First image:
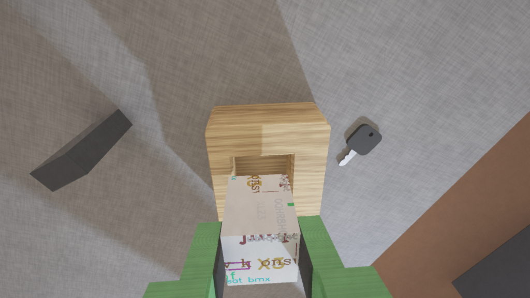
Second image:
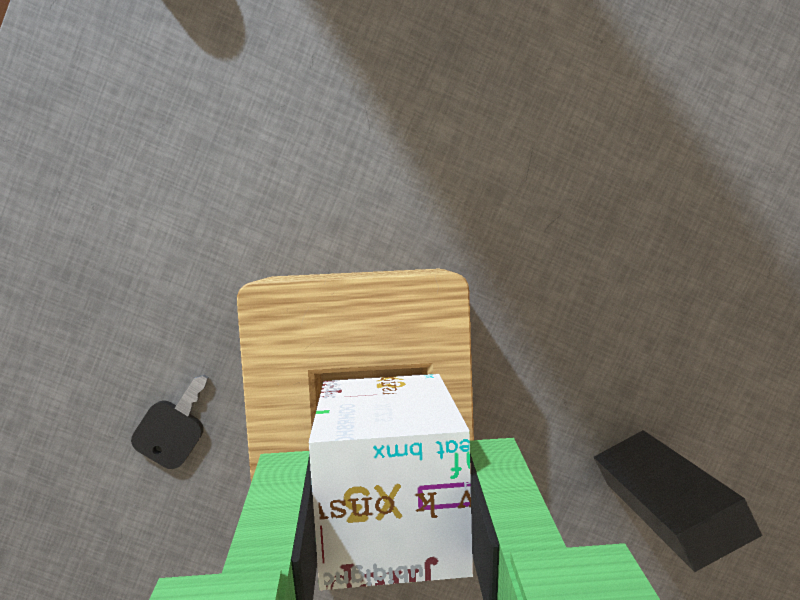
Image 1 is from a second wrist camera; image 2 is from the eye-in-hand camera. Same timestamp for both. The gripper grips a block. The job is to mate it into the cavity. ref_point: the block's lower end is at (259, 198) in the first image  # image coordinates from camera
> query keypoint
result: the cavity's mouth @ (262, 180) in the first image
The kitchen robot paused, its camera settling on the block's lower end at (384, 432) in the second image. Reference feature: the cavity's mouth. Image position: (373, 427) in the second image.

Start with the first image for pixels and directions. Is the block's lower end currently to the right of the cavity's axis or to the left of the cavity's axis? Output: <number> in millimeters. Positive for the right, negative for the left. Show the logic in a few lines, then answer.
Leading end at (259, 198), cavity at (262, 180)
Gap along the axis ≈ 15.1 mm
Pushed straight in, it lands at (258, 184)
Its miss has a component of 5.2 px to the left
Scale that way ≈ 1.32 px/mm
Offset = 5.2 / 1.32 = 3.9 mm
Answer: -3.9

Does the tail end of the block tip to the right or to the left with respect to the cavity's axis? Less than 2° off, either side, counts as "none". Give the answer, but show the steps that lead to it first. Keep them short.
Leading end at (259, 198)
50 mm back along its center line: (261, 259)
If it were straight, that would be at (263, 261)
The difference has a component of 1.6 px to the left
At about 1.88 px/mm, that's 1.6 / 1.88 = 0.9 mm
Its tail end leans asin(0.9 / 50) = 1° that way, so its leading end points to the right
Answer: none

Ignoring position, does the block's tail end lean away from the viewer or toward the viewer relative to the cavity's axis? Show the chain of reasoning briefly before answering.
If it were straight, the block would be seen about 42° from end-on
It's seen about 40° from end-on
Its tail end leans 42 - 40 = 2° toward the viewer, so its leading end points away from the viewer
Answer: Toward

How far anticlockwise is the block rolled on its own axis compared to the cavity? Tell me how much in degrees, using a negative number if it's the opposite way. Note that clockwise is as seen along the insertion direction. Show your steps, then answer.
Across its leading end, its midline runs from (231, 199) to (286, 196)
Matched to the cavity, that would run from (231, 199) to (286, 196)
So it's rolled about 0°
Answer: 0

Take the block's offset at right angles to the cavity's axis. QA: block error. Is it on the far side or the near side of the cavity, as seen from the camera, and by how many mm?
Far side, 3.1 mm
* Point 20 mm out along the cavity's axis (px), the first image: (264, 198)
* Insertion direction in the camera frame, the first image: [-0.07, -0.51, 0.86]
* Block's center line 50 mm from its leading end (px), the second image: (393, 509)
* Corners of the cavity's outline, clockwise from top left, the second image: (313, 375), (427, 368), (432, 477), (320, 485)
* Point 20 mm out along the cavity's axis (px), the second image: (374, 447)
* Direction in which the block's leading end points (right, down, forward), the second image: [-0.07, -0.13, 0.99]
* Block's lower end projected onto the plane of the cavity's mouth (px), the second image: (383, 418)

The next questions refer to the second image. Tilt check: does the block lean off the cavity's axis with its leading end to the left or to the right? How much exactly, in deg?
Left, 1°
